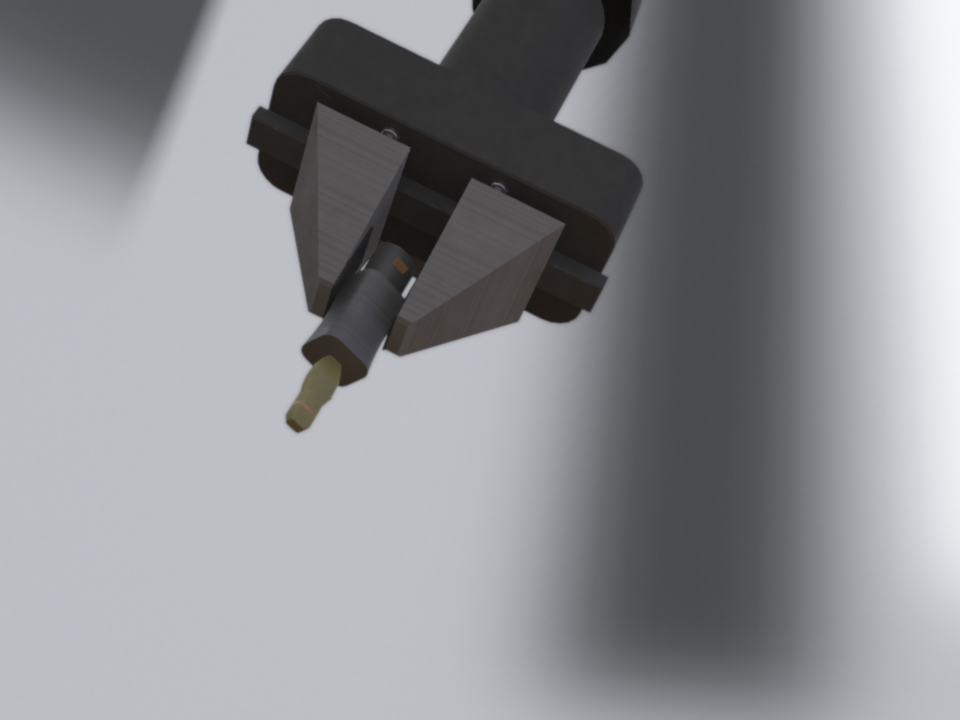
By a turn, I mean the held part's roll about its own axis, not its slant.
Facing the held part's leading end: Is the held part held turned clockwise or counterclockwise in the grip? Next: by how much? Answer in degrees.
Clockwise, 30°
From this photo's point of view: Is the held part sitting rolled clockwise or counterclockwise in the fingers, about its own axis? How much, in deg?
Clockwise, 30°
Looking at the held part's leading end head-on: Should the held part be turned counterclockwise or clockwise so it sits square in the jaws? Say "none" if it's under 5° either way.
Counterclockwise
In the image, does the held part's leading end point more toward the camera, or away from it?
Toward
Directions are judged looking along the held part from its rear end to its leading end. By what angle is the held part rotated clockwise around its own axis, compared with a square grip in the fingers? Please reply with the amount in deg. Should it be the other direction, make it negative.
-30
